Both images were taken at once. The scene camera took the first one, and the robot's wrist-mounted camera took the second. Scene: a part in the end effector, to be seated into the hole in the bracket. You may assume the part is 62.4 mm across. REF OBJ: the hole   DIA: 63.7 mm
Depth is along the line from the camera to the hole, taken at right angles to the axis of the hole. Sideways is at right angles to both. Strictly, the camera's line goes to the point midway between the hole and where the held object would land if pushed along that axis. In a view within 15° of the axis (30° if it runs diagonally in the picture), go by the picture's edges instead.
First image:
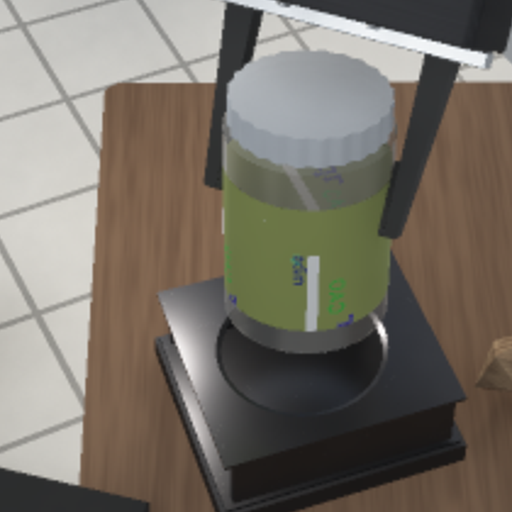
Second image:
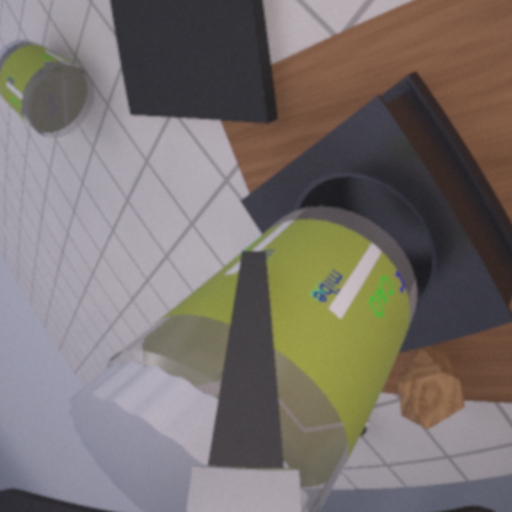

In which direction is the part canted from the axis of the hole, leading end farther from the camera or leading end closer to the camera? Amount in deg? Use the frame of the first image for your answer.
10° closer
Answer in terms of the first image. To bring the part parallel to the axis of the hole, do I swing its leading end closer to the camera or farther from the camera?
Farther
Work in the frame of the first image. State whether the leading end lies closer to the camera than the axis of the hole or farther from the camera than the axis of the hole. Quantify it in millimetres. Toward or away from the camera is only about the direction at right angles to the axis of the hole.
2.7 mm farther
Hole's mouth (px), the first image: (302, 347)
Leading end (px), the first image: (306, 303)
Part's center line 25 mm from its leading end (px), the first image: (307, 252)
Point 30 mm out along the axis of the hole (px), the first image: (303, 297)
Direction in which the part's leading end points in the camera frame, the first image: [-0.10, 0.81, 0.58]
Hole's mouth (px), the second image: (358, 250)
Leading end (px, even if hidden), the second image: (335, 283)
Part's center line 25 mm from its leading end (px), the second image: (306, 322)
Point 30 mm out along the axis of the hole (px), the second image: (318, 289)
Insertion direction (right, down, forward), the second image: [0.65, -0.33, 0.68]
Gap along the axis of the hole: 23.5 mm
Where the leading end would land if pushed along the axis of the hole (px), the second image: (364, 253)
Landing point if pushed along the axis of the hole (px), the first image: (305, 342)
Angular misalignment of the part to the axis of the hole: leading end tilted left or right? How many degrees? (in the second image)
6° left
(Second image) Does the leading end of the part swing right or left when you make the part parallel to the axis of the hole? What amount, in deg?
6° right
